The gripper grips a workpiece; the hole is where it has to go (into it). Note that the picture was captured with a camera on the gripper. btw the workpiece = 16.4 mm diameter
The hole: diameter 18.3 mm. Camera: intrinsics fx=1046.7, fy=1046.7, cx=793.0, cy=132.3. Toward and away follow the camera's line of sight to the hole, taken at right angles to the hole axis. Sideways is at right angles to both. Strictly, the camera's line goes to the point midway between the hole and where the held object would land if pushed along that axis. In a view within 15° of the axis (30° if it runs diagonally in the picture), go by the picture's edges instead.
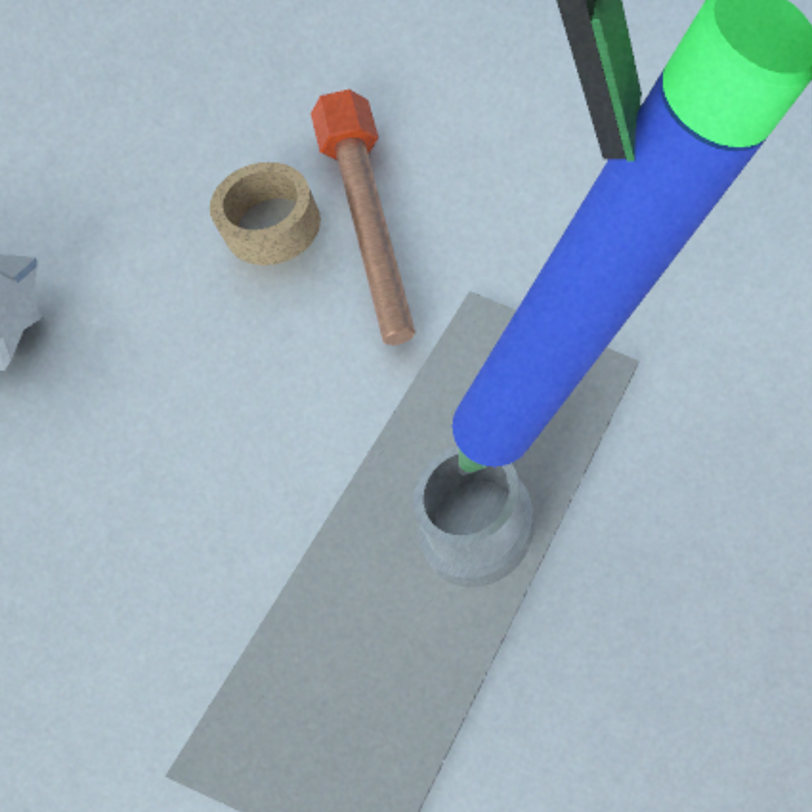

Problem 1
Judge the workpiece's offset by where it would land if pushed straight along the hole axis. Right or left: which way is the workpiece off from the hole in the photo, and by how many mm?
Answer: Right, 0.7 mm
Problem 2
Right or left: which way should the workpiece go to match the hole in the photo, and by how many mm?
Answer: Left, 0.7 mm
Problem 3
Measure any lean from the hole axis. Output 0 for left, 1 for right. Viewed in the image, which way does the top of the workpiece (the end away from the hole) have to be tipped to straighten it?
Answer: 0
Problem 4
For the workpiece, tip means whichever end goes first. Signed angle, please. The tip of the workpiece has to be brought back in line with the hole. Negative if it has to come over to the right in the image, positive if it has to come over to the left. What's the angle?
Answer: -19°
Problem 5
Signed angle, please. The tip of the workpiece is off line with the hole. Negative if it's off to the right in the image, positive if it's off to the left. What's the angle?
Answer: 19°
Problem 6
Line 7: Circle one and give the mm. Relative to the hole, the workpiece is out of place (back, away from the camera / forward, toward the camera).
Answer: Back, away from the camera, 1.3 mm
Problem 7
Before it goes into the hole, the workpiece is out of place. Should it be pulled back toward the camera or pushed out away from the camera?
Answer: Pulled back
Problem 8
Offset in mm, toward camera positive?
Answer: -1.3 mm
